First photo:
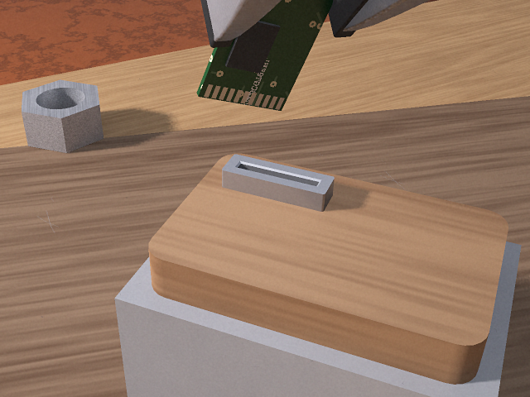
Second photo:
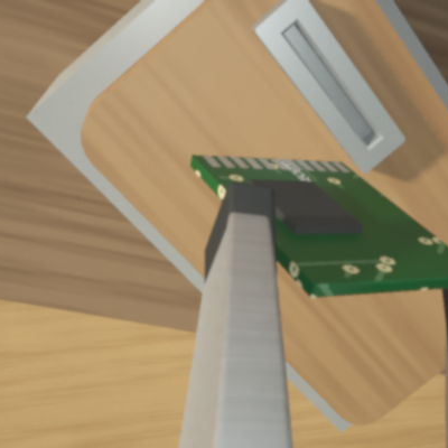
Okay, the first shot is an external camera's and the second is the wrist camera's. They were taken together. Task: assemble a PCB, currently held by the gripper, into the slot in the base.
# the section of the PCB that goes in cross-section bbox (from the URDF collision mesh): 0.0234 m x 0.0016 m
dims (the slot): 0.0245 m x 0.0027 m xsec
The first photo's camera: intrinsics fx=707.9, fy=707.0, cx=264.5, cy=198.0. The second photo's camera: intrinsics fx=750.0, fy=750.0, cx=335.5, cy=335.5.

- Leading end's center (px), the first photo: (239, 102)
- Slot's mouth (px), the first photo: (277, 173)
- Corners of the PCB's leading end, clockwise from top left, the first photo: (196, 93), (279, 108), (281, 111), (197, 97)
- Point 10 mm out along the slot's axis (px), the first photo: (279, 143)
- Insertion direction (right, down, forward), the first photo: [-0.03, 0.82, 0.57]
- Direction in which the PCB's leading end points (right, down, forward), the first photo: [-0.38, 0.75, 0.55]
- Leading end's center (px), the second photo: (269, 163)
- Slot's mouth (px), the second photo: (334, 87)
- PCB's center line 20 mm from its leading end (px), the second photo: (341, 229)
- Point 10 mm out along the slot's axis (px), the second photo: (348, 96)
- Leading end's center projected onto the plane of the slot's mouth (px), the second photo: (244, 124)
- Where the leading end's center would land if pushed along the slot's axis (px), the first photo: (239, 198)

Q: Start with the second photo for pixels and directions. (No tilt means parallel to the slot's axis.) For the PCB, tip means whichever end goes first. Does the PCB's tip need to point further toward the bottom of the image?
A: Yes

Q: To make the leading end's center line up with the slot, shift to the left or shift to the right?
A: Right

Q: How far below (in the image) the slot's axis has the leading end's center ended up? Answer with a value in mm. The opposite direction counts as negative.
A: 6

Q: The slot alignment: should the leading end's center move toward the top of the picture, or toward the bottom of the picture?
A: Up

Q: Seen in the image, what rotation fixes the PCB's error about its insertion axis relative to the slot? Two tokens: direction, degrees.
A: clockwise 41

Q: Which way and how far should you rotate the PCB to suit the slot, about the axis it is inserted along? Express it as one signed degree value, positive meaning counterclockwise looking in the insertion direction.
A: -41°

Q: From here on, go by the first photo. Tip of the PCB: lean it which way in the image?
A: Right

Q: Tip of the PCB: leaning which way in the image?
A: Left
